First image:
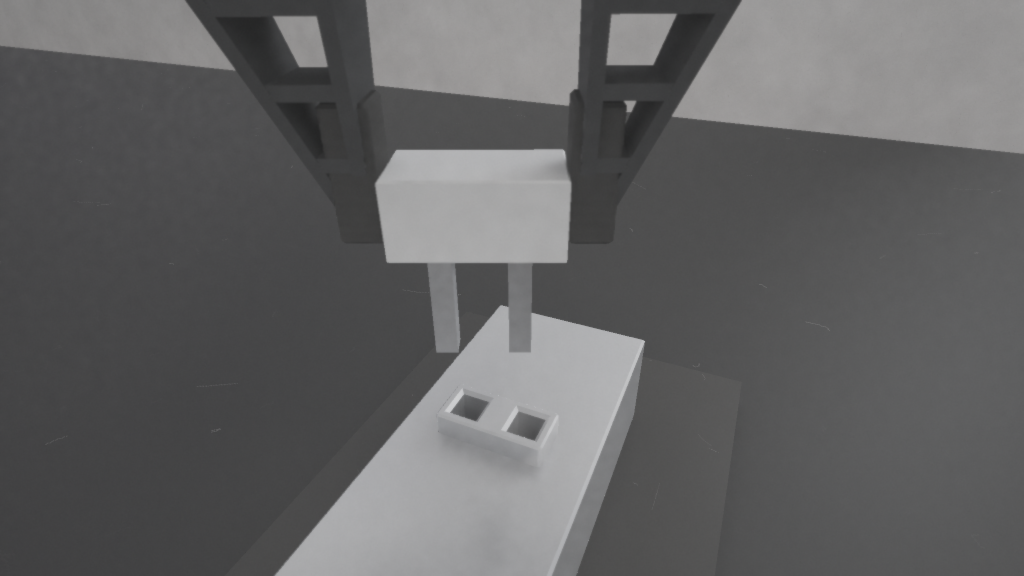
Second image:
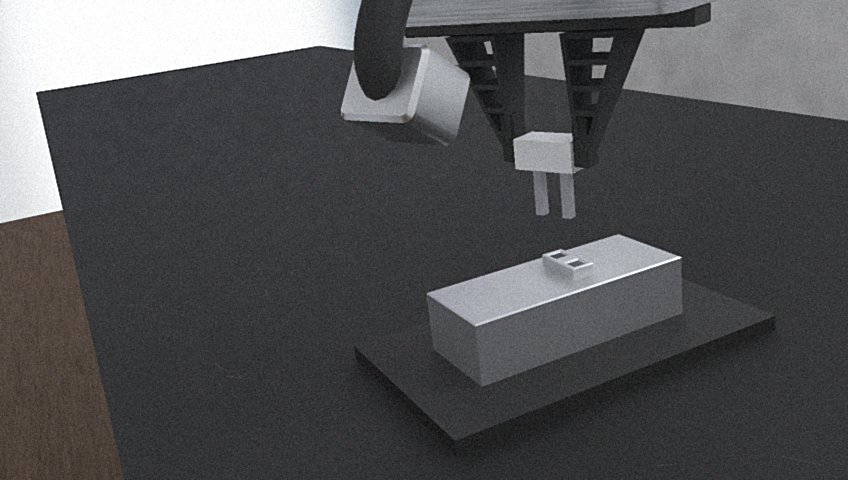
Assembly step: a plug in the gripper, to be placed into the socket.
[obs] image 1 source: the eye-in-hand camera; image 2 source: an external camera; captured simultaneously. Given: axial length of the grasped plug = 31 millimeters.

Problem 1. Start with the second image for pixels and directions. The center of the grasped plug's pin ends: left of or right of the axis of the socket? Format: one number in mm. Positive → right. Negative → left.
-3

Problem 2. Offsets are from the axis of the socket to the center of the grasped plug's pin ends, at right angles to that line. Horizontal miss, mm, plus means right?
-3 mm

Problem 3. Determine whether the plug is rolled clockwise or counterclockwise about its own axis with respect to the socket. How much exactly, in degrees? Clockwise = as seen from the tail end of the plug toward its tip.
23° counterclockwise

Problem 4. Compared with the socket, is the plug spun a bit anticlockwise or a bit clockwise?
anticlockwise

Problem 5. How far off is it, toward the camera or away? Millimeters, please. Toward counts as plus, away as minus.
+2 mm

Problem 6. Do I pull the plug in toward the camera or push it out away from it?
Push it out away from the camera, 2 mm.

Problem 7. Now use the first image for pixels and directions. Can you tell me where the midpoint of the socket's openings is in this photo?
(497, 413)

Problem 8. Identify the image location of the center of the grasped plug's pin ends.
(484, 345)

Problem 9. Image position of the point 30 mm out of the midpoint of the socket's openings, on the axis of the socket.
(493, 279)

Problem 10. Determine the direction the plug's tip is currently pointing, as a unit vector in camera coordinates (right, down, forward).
[0.01, 0.85, 0.53]

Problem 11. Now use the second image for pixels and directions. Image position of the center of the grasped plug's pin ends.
(555, 215)

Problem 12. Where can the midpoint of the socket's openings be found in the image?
(567, 258)

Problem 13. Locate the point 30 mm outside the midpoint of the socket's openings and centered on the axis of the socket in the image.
(562, 186)

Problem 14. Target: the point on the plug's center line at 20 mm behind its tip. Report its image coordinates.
(552, 165)

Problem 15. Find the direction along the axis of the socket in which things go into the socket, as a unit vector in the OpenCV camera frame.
[0.12, 0.94, 0.33]

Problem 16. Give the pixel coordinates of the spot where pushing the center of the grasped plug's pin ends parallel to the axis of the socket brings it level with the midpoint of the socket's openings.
(558, 260)

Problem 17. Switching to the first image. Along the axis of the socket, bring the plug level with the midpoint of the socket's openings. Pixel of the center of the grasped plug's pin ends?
(487, 427)

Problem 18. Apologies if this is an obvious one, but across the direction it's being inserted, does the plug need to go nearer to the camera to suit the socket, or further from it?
further

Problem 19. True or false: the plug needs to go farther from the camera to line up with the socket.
True
